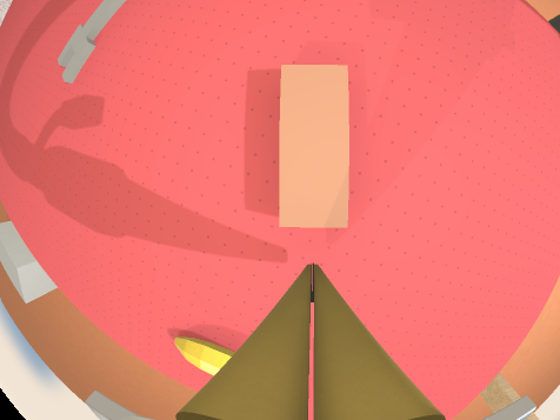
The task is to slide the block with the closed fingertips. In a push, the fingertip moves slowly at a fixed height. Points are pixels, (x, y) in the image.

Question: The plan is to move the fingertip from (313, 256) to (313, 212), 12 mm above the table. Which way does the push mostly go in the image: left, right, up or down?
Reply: up

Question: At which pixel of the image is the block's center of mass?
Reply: (314, 145)

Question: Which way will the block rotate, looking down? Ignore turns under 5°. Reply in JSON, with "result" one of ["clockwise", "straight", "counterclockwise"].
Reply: {"result": "straight"}
